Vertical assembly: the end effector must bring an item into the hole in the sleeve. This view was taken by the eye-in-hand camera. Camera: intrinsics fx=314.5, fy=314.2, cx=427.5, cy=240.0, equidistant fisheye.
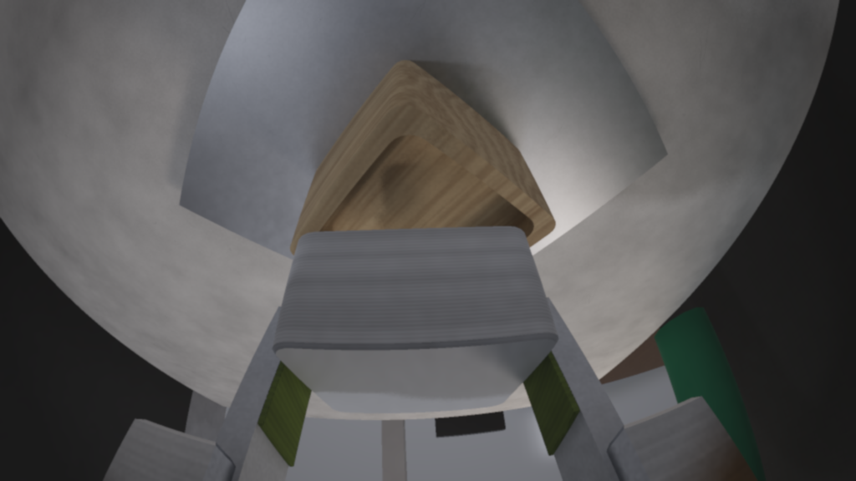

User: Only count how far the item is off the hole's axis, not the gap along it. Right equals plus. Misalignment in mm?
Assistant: -2 mm
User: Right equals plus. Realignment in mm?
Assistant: 2 mm
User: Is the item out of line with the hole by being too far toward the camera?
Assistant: No
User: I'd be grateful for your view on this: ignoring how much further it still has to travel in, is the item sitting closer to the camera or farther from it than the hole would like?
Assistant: farther
